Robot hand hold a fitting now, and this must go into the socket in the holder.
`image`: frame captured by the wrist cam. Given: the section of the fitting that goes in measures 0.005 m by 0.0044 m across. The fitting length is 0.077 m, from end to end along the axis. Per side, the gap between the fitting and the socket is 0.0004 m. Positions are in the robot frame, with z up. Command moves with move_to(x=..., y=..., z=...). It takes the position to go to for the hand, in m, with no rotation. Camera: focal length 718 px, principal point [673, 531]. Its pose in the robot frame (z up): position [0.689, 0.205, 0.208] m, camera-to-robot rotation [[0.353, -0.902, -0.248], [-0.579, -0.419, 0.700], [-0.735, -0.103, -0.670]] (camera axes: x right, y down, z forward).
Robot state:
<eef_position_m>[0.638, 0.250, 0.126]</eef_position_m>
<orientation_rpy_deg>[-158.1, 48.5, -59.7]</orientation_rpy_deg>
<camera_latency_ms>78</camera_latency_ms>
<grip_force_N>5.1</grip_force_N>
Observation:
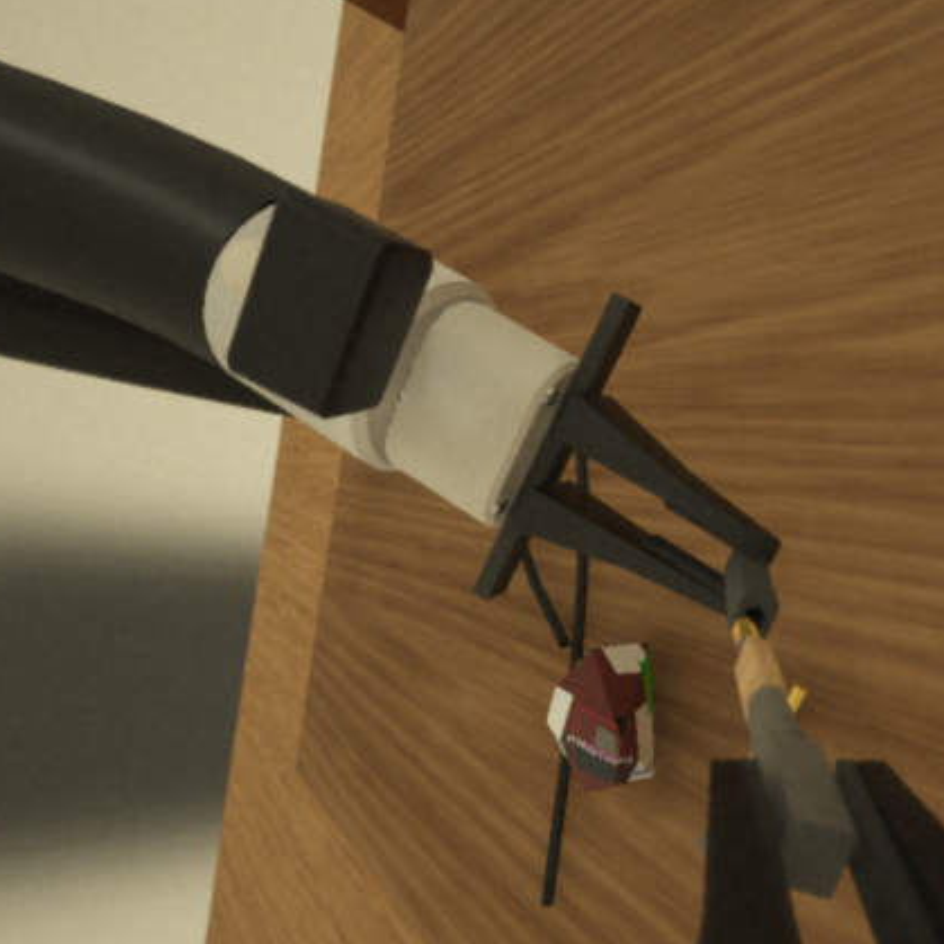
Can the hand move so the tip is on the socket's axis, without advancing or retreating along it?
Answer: move_to(x=0.640, y=0.249, z=0.125)
